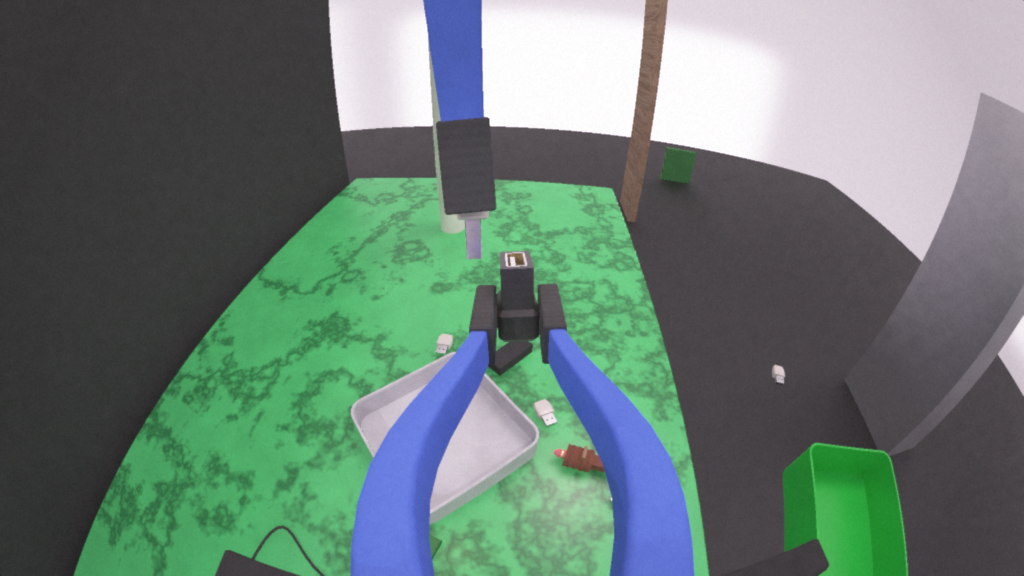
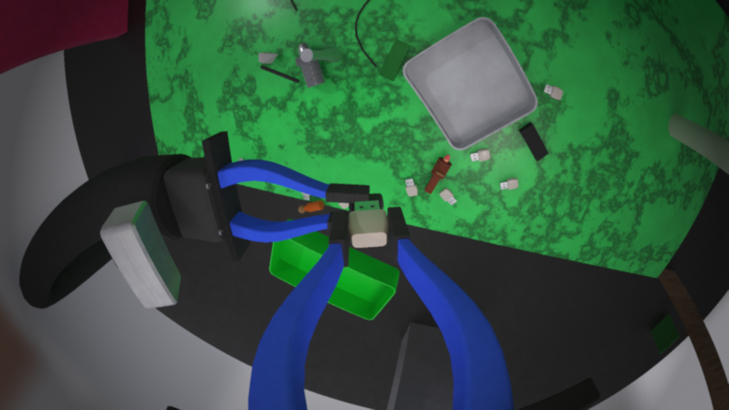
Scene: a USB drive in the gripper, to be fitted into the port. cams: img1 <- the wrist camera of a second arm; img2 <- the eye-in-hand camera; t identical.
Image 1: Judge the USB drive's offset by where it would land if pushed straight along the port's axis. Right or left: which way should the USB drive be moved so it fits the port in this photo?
right
